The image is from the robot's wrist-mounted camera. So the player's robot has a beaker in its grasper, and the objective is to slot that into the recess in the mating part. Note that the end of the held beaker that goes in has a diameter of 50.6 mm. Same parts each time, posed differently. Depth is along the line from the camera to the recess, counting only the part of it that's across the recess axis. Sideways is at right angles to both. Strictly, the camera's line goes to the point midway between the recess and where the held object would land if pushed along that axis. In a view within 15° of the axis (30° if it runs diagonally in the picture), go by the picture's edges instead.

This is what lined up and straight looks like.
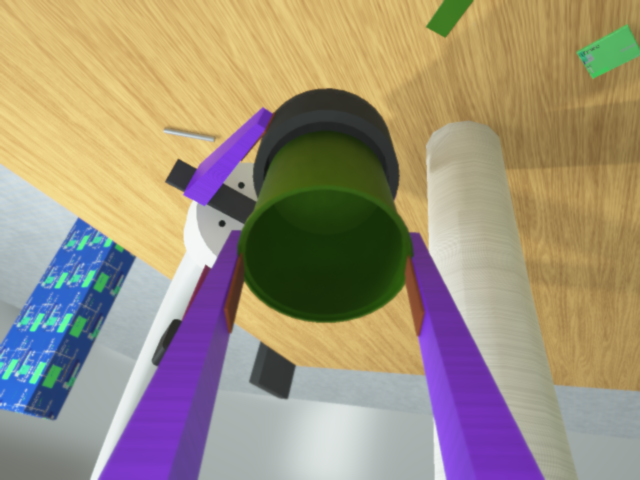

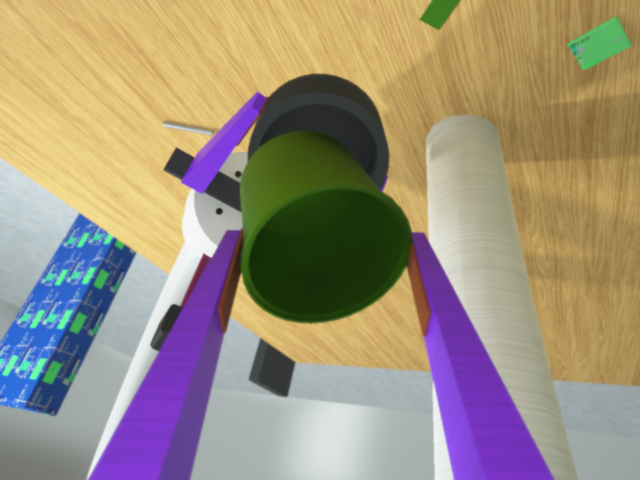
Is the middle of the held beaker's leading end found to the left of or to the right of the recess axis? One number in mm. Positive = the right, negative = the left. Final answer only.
-7
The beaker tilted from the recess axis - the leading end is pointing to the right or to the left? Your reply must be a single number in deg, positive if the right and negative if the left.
-14
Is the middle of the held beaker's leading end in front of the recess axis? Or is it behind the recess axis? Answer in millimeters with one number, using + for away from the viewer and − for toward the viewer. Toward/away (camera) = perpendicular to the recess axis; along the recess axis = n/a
+4
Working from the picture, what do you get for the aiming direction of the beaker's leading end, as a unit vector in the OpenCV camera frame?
[-0.23, -0.59, 0.78]

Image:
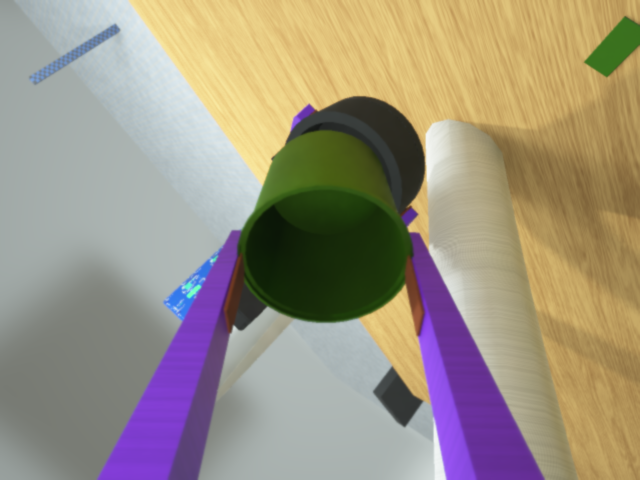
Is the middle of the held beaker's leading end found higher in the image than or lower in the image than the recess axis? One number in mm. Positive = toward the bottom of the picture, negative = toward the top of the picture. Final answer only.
-1
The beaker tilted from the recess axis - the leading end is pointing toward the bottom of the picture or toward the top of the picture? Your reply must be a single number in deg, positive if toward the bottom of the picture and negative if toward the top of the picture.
-23
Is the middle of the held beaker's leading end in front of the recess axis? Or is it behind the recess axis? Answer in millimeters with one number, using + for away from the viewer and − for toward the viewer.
-6
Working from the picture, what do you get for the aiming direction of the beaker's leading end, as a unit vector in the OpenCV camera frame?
[0.02, -0.60, 0.80]
